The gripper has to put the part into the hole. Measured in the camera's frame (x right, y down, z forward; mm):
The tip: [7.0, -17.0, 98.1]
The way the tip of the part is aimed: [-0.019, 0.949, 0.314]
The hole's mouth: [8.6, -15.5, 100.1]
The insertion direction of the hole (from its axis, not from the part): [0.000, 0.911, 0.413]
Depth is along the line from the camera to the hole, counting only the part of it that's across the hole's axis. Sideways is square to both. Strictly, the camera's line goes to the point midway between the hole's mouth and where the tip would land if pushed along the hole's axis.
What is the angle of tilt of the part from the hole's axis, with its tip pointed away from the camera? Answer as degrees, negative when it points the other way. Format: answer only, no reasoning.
-6
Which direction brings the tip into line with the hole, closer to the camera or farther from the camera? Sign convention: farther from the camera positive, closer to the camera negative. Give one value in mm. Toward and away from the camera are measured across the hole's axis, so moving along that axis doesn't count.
+1
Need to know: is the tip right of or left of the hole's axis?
Left
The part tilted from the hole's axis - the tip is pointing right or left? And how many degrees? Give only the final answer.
1° left
